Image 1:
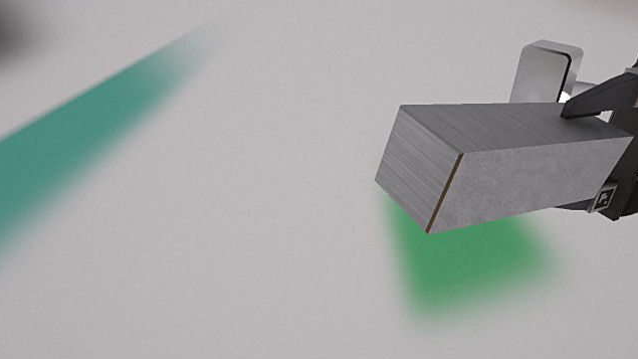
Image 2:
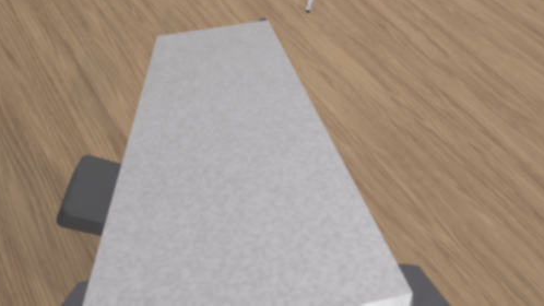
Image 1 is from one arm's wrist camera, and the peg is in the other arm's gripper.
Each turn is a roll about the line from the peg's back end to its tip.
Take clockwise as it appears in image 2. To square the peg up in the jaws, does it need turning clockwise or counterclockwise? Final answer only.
clockwise
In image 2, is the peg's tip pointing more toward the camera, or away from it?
away
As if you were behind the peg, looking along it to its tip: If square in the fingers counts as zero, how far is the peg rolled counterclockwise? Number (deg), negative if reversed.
6
